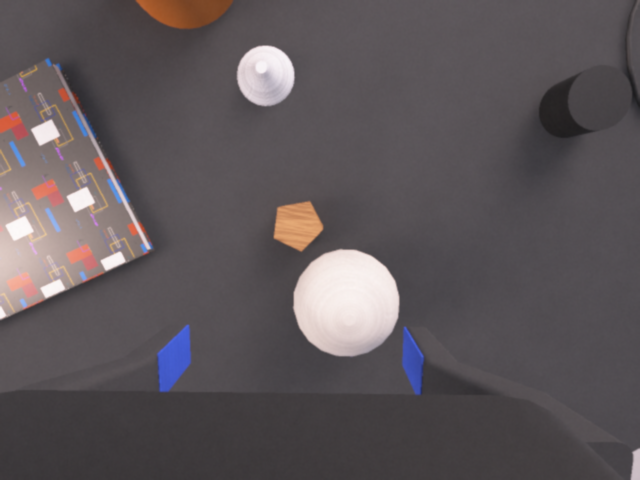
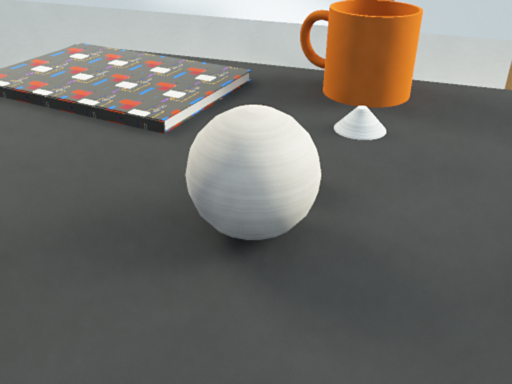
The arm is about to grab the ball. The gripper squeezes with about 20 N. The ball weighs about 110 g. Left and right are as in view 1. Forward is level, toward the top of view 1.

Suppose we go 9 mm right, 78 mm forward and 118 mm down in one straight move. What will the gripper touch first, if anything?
Nothing
